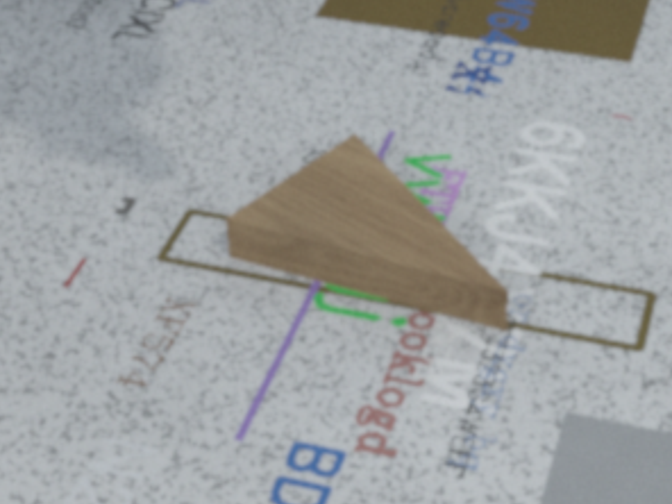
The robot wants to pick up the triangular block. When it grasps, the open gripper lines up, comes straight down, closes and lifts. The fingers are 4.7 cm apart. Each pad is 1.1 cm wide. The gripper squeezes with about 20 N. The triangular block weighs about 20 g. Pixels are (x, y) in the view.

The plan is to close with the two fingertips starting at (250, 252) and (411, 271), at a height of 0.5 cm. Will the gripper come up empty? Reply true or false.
true
